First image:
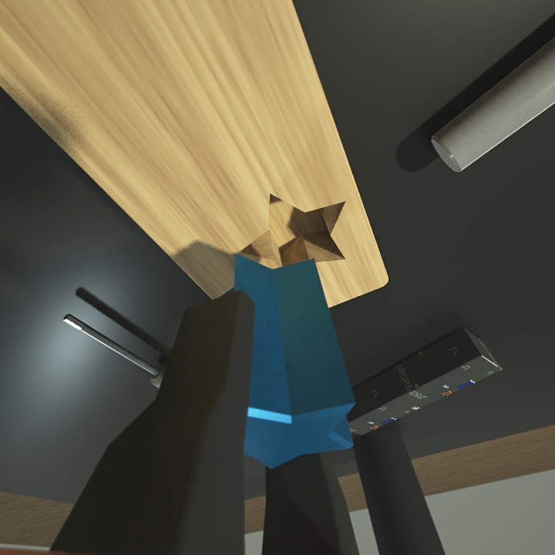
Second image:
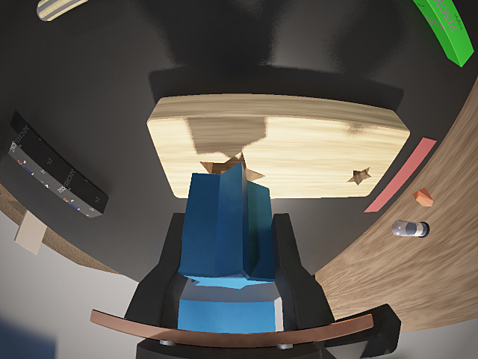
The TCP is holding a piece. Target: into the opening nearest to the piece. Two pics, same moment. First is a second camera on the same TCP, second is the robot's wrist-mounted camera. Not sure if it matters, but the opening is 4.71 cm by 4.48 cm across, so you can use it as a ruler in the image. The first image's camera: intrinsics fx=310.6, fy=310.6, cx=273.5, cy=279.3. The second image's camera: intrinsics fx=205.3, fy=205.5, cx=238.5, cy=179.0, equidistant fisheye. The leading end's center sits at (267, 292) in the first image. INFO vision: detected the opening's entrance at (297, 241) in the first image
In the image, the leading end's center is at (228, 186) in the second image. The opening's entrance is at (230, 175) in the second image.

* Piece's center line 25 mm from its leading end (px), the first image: (273, 347)
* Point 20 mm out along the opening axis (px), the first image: (305, 273)
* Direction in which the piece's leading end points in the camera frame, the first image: [-0.09, -0.68, 0.73]
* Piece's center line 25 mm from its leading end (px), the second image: (227, 226)
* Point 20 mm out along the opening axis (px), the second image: (229, 200)
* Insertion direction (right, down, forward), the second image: [0.00, -0.78, 0.63]
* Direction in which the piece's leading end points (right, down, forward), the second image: [0.00, -0.78, 0.63]
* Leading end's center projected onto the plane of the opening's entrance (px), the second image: (229, 159)
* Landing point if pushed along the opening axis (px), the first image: (263, 257)

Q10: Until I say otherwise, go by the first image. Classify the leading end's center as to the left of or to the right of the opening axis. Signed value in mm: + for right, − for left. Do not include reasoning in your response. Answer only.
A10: -15.1

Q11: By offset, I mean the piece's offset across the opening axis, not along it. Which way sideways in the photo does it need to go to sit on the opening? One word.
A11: right

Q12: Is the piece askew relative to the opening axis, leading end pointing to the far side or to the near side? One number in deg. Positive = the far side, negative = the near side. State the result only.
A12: 0

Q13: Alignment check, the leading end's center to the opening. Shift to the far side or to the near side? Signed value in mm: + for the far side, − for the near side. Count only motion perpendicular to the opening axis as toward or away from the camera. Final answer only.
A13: -5.2

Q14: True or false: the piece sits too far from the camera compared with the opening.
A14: True

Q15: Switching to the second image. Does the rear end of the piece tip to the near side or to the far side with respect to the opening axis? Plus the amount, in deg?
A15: 0°
